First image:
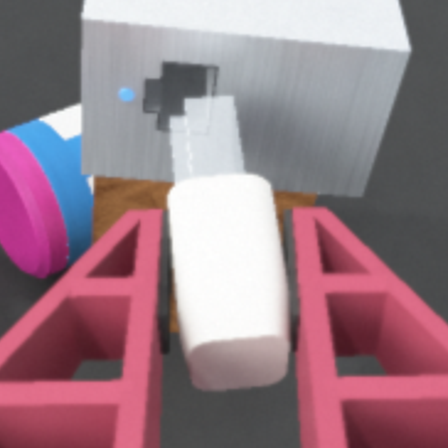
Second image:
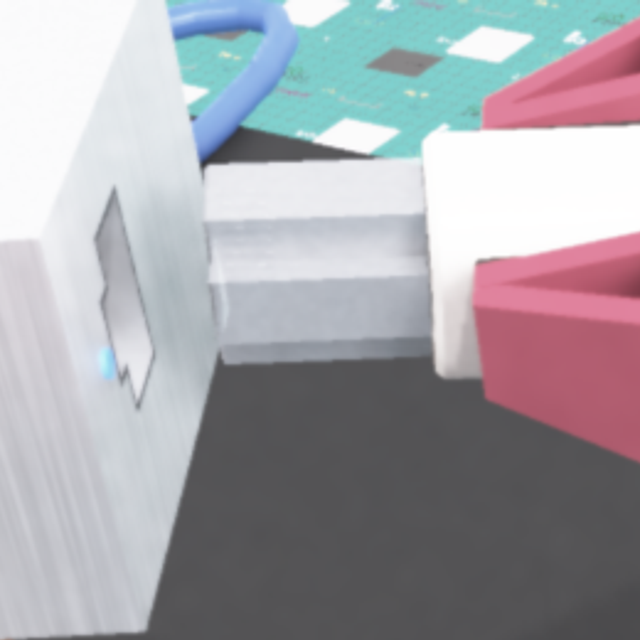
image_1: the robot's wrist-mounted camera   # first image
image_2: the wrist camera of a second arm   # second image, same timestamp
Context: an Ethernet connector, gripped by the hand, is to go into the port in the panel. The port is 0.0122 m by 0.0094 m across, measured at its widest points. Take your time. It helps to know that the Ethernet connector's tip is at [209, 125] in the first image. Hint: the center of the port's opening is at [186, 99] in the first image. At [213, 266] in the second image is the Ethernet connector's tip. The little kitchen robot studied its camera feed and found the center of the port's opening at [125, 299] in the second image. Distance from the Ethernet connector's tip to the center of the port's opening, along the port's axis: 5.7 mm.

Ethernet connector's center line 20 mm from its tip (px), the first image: [223, 239]
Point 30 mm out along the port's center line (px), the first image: [181, 256]
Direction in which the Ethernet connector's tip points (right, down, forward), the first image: [-0.11, -0.79, 0.61]
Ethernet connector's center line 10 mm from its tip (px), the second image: [357, 261]
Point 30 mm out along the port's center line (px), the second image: [561, 271]
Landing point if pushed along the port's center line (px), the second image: [132, 271]
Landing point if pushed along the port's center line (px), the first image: [209, 99]

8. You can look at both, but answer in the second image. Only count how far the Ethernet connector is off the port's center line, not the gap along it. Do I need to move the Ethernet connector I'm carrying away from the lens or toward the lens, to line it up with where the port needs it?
I need to move it toward the lens.

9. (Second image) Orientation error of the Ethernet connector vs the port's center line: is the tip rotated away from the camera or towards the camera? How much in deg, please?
7 degrees towards

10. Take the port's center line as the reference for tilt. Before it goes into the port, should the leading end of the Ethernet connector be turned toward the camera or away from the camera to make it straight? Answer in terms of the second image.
away

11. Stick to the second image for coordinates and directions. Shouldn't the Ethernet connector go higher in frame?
No

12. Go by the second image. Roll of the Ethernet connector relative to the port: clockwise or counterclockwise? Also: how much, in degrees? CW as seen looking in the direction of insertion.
8 degrees counterclockwise

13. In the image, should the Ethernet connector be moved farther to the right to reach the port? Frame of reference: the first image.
No

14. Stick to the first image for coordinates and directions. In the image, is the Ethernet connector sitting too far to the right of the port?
Yes
